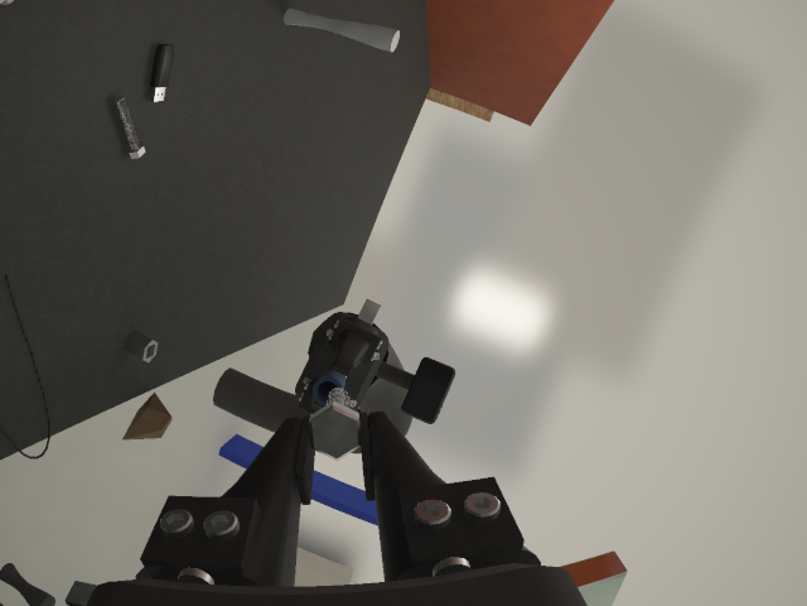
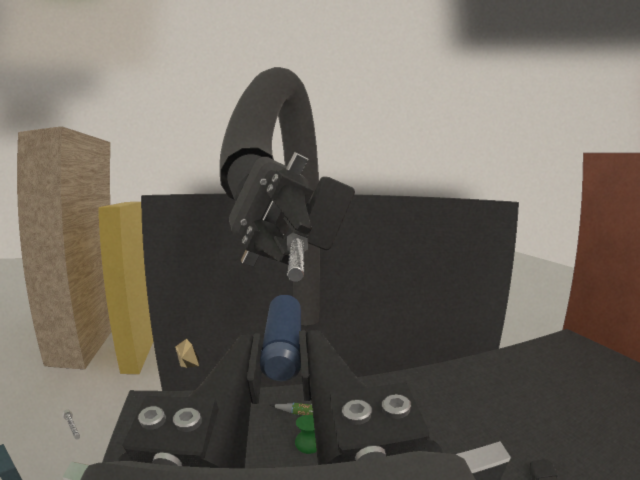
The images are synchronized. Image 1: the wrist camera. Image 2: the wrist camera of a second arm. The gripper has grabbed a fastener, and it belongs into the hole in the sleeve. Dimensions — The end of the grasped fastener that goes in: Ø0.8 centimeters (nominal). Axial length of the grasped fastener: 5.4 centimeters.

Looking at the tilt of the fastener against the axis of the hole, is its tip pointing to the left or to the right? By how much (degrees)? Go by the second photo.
0°
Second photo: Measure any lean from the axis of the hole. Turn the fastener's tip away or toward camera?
toward
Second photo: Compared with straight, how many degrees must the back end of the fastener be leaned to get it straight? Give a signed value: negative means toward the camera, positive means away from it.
+2°
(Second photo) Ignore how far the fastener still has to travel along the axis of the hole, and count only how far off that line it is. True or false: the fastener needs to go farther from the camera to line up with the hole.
True
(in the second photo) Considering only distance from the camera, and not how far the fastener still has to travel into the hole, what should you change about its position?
Move it farther from the camera
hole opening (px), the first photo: (327, 391)
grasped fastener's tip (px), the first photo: (338, 397)
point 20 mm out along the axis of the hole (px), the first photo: (323, 399)
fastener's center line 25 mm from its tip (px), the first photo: (337, 411)
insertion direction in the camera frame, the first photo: [-0.10, 0.05, 0.99]
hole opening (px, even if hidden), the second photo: (285, 308)
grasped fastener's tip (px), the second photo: (295, 274)
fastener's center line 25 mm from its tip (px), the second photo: (296, 256)
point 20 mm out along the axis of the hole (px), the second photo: (286, 289)
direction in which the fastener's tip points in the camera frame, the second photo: [0.04, 0.30, -0.95]
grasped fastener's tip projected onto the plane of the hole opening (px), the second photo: (294, 298)
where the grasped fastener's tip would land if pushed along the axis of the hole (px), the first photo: (341, 387)
